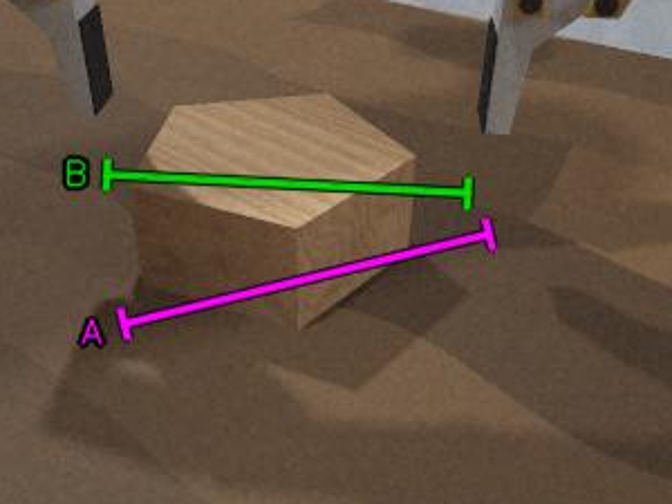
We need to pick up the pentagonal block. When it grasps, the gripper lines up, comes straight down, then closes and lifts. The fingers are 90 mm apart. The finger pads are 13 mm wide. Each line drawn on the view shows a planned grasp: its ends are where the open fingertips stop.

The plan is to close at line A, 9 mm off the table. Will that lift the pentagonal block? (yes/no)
no
